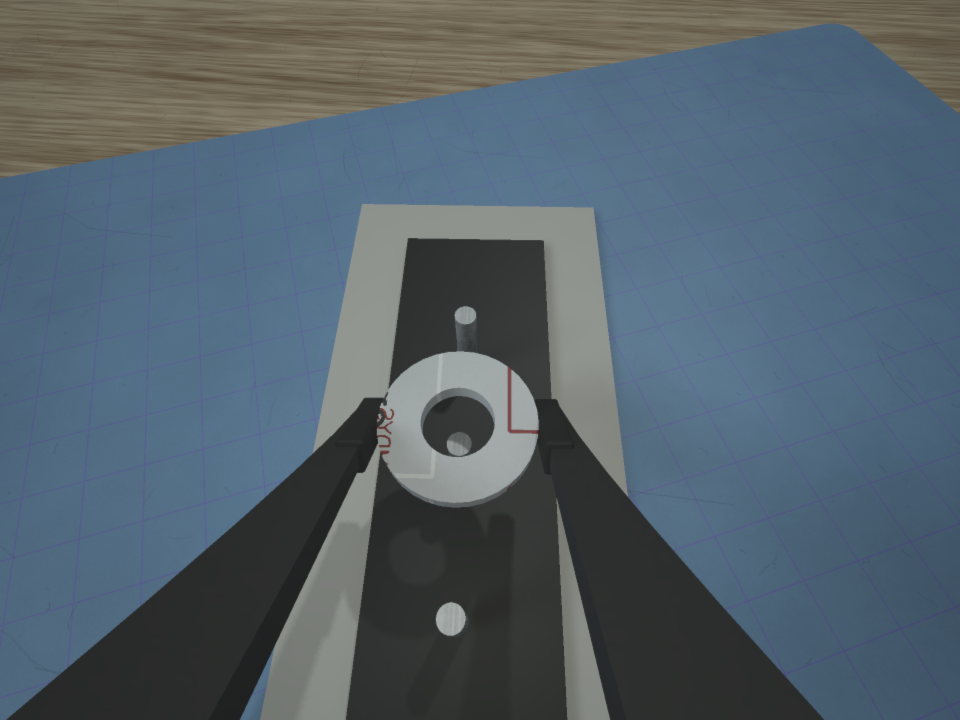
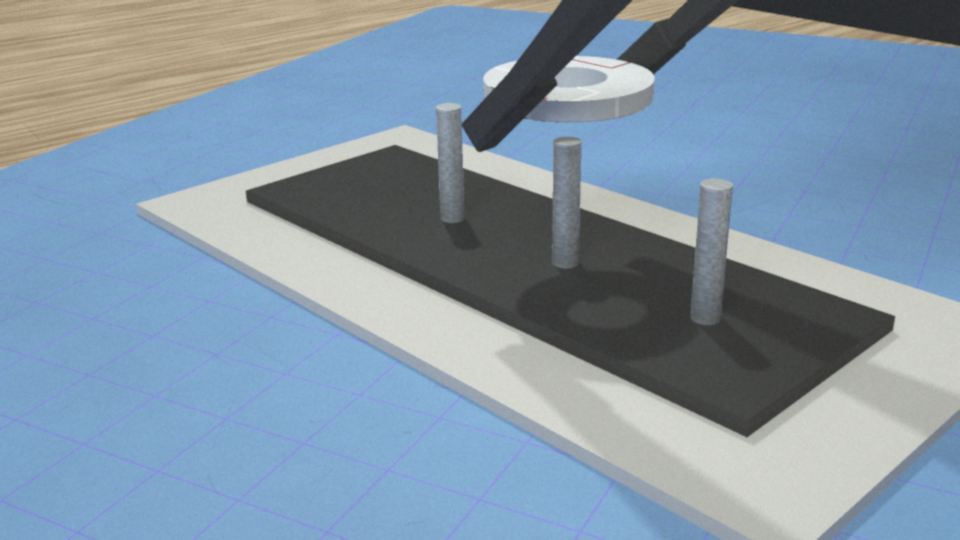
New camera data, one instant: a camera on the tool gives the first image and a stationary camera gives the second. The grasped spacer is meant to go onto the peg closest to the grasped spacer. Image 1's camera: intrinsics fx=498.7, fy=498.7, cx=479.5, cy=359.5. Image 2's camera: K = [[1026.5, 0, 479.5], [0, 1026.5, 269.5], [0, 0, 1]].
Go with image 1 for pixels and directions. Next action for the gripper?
It's lined up and straight, so slide it straight on.
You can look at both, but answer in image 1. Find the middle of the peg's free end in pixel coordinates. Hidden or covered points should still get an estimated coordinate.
(459, 443)
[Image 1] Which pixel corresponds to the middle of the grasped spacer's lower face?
(458, 428)
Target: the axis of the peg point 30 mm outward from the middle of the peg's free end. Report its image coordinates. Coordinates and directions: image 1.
(453, 395)
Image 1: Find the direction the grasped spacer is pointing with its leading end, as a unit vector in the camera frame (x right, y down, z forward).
[0.00, 0.49, 0.87]
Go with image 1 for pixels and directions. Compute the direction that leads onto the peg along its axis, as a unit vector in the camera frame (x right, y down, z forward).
[0.00, 0.49, 0.87]
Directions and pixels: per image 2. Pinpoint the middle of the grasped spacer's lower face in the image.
(568, 97)
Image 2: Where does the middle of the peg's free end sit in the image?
(567, 141)
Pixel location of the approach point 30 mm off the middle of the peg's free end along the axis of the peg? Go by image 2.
(569, 10)
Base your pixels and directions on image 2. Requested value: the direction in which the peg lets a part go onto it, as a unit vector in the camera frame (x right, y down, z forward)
[0.02, 0.90, 0.43]
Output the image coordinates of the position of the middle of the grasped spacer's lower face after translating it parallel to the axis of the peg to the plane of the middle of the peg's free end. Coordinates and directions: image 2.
(567, 140)
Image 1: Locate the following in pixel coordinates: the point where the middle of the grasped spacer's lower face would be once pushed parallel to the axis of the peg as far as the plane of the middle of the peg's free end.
(460, 443)
